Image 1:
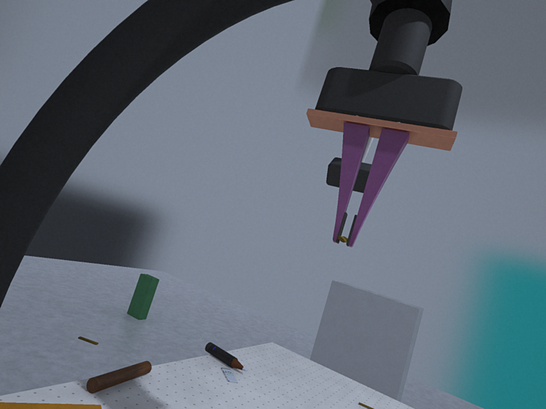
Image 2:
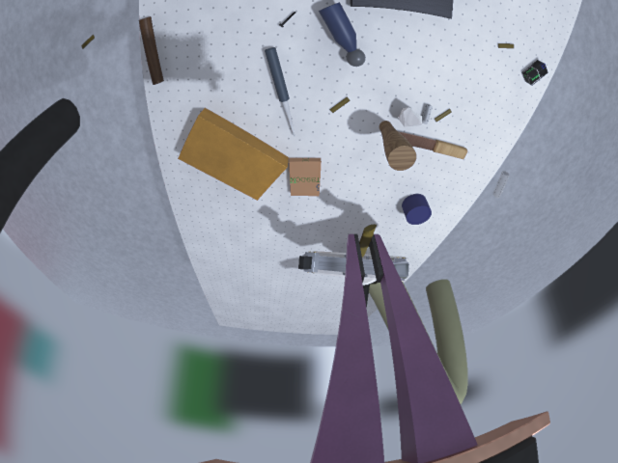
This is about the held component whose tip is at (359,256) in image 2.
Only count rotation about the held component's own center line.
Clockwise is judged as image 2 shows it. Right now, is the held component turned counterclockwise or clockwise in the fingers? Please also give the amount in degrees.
27° counterclockwise
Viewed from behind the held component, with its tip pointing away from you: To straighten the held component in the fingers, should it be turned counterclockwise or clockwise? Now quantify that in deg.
27° clockwise
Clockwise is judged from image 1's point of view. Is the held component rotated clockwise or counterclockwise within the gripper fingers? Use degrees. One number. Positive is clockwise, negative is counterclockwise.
+27
